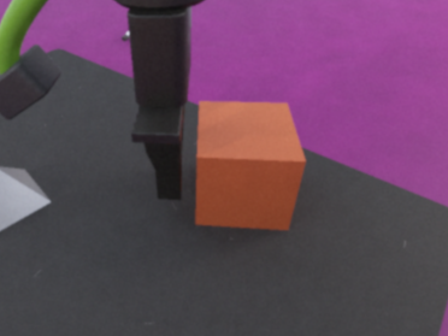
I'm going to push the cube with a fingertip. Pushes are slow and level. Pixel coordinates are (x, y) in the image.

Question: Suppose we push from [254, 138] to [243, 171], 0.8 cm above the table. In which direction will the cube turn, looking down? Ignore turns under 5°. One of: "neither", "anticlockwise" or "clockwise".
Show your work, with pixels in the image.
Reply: In the image, it goes mostly down.
The center of mass is at [241, 163]. Projected to the push's height, it's at [239, 186].
The push's line passes through the center of mass.
Pushing down, through the center of mass, slides it with almost no turn.
Answer: neither
